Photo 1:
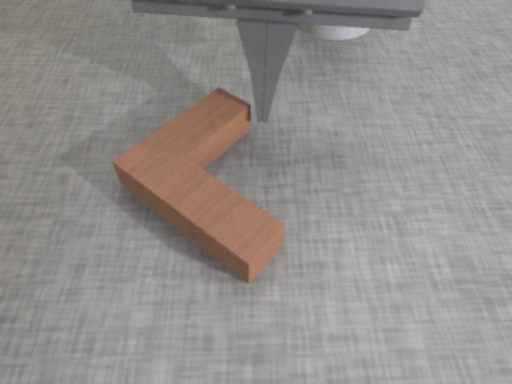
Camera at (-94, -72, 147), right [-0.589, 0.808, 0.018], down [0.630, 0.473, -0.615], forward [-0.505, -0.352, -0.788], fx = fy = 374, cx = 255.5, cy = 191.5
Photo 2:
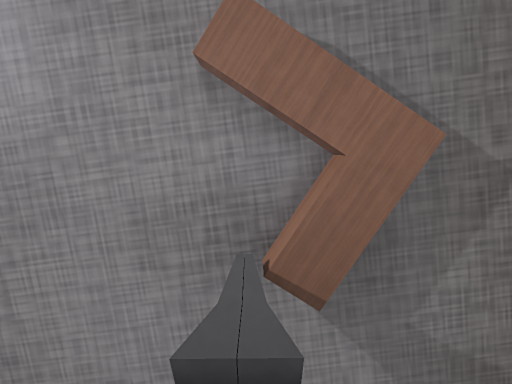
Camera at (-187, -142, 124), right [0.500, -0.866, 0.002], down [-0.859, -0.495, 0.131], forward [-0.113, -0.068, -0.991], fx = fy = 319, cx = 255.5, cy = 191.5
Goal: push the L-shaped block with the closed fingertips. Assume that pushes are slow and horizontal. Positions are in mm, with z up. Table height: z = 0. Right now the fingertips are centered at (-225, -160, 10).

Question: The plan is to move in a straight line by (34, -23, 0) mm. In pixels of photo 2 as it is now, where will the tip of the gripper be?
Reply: (346, 215)

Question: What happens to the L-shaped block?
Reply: It slides, and turns counterclockwise by about 25° (seen from above).

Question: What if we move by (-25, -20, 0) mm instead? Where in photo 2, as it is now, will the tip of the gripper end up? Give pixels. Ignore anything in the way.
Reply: (257, 341)
